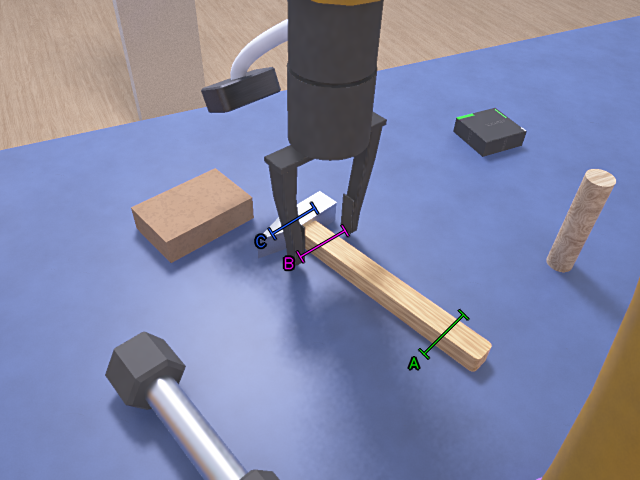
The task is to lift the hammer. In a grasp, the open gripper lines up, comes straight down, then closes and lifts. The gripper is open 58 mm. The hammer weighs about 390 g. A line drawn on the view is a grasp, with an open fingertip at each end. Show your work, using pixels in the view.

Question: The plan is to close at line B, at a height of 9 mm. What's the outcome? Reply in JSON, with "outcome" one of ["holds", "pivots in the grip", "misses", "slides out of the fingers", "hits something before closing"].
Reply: Open fingertips: (300, 256) and (345, 230)
Way in: clear.
The fingers overlap it by 9 mm from their tips.
Width at the pads: 22 mm
Once gripped, the pads press on it head-on.
Weight: about 390 g
Center of mass: (310, 230), 21 mm horizontally from the middle of where it's gripped
The pads can hold that.
Answer: {"outcome": "holds"}
